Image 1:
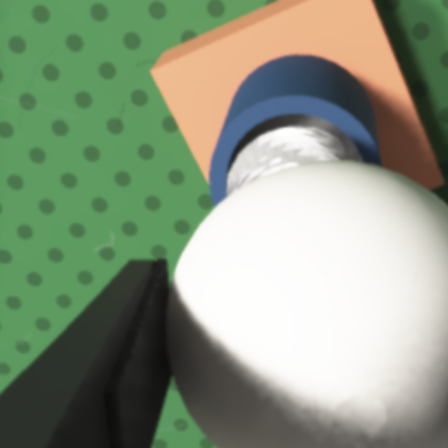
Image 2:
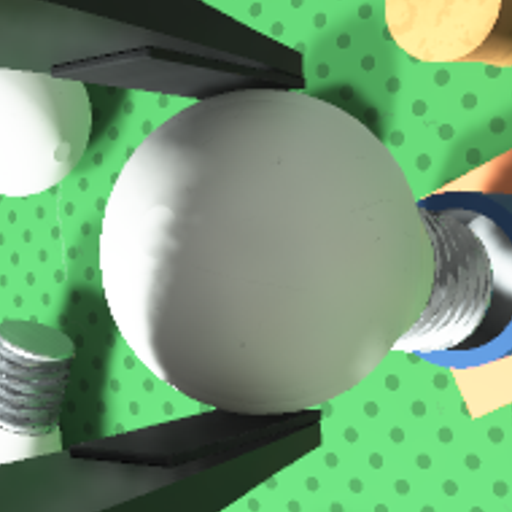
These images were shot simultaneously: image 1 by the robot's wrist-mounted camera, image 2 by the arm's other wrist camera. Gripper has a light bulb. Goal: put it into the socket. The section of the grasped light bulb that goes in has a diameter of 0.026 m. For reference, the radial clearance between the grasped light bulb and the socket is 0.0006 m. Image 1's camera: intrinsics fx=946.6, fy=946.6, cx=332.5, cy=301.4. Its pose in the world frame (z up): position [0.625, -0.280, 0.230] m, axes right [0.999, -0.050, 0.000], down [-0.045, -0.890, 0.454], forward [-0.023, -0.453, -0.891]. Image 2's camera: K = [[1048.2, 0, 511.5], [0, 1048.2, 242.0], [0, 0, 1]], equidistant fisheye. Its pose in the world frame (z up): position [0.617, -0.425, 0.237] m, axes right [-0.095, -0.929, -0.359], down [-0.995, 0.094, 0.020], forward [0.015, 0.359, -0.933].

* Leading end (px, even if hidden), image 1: (294, 190)
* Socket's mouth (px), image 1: (296, 181)
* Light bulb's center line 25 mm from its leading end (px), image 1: (308, 242)
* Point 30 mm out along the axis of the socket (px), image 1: (289, 243)
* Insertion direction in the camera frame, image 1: [0.00, -0.45, 0.89]
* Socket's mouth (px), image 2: (455, 280)
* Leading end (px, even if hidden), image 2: (432, 283)
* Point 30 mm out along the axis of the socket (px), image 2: (381, 289)
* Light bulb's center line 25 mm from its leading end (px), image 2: (365, 270)
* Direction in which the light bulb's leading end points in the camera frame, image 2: [0.37, 0.11, 0.92]
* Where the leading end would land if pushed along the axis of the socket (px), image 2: (449, 280)
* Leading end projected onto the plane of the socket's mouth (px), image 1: (295, 176)
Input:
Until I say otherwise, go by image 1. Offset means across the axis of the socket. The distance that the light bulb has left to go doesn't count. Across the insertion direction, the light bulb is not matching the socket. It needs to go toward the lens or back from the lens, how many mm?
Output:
Back from the lens, 1 mm.
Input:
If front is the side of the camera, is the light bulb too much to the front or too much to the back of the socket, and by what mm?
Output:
Too much to the front, 1 mm.
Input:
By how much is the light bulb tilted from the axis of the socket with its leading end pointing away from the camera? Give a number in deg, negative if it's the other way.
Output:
1.1
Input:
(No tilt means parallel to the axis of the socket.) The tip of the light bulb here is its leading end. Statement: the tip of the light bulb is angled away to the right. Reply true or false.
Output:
false
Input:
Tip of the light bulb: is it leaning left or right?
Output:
Left.
